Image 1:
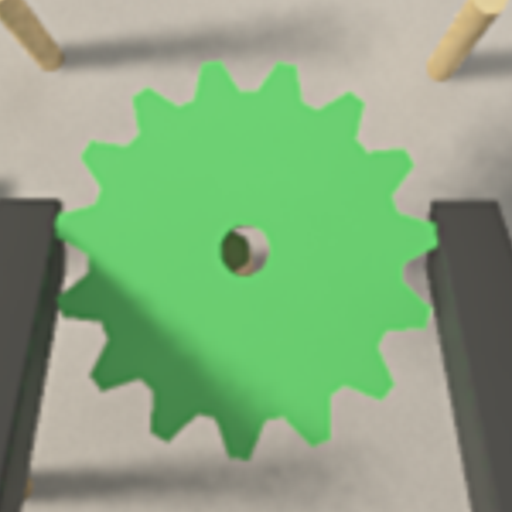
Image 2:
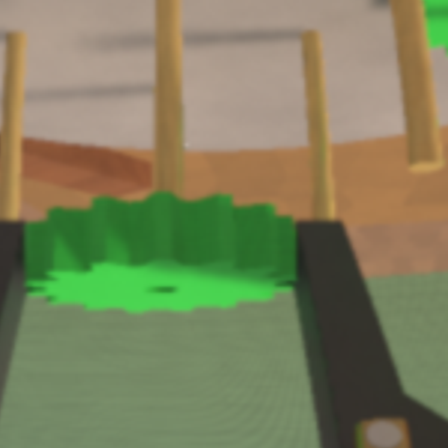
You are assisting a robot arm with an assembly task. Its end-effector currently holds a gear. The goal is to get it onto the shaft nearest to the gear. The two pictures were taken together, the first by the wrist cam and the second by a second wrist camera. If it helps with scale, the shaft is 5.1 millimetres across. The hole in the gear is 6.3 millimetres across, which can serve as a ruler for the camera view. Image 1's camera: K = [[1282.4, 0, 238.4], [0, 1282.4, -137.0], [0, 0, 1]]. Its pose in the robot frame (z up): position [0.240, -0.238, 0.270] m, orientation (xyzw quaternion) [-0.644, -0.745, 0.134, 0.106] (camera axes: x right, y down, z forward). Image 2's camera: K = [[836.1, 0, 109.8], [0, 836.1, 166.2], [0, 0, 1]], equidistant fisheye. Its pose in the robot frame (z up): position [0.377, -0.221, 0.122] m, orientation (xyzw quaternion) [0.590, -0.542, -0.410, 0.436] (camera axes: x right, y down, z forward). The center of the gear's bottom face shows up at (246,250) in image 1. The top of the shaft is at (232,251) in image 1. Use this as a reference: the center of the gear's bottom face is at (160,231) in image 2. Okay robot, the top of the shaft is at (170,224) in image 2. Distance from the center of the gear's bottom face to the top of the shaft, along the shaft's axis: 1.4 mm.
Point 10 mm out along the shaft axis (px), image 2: (170,278)
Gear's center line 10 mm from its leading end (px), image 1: (244,250)
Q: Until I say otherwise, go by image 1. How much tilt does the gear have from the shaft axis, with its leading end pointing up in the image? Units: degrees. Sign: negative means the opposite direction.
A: +2.7
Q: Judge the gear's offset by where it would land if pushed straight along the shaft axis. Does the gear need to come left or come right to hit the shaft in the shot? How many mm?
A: Left, 1.9 mm
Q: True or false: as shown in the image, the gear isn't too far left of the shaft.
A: True
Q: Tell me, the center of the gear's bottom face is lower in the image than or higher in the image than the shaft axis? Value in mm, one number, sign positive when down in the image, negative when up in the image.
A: 0.0
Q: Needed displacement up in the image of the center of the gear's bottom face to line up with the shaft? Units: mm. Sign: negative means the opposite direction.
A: 0.0
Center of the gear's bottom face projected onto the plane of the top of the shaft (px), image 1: (247,251)
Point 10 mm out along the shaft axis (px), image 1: (231,246)
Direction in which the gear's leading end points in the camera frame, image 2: [-0.01, -0.94, 0.33]
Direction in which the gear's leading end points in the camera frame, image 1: [0.03, 0.29, 0.96]
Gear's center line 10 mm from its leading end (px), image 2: (161,286)
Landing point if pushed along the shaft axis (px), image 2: (160,224)
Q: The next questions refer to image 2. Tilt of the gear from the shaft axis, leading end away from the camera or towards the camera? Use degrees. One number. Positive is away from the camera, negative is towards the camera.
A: +2.7
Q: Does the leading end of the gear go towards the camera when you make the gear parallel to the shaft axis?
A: Yes
